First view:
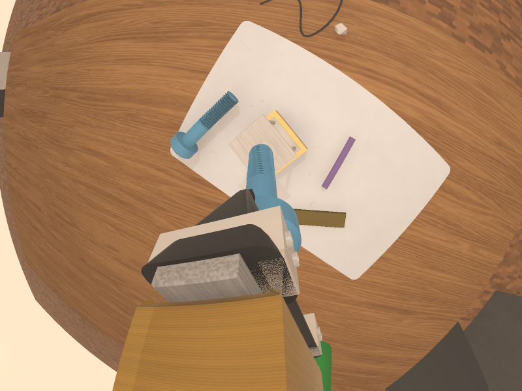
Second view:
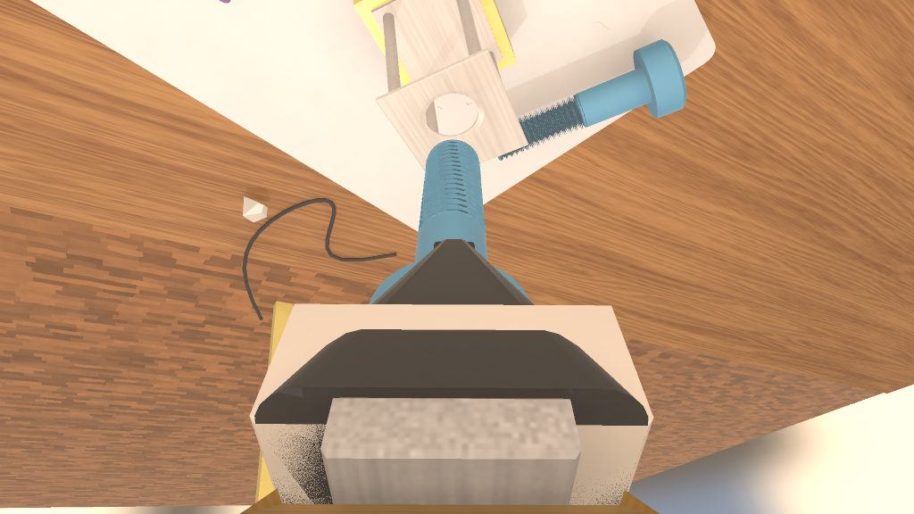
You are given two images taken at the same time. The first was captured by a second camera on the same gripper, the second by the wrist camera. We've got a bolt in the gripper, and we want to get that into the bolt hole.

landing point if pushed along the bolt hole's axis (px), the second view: (445, 120)
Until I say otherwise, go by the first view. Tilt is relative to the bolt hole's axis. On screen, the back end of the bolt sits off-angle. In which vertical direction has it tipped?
Down
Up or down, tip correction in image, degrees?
Down 17°
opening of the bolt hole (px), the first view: (264, 153)
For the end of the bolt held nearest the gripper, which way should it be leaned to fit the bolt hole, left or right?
left
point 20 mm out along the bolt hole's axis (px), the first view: (259, 155)
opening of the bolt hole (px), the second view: (452, 117)
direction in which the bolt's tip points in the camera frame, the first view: [0.00, -0.57, 0.82]
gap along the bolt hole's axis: 24.1 mm
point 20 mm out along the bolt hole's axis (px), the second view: (458, 153)
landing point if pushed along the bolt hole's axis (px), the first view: (266, 151)
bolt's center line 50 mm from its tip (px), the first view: (261, 186)
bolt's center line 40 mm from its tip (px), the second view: (452, 219)
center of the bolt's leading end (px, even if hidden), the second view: (453, 164)
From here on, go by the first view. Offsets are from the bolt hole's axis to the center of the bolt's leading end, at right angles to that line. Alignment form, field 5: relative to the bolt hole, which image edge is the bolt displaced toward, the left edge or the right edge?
Right edge
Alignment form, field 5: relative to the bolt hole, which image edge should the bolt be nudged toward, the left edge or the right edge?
Left edge
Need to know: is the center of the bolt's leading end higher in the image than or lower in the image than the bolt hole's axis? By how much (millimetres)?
higher, 2.0 mm
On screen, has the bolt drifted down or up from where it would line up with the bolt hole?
Up
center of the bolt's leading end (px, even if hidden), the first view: (261, 154)
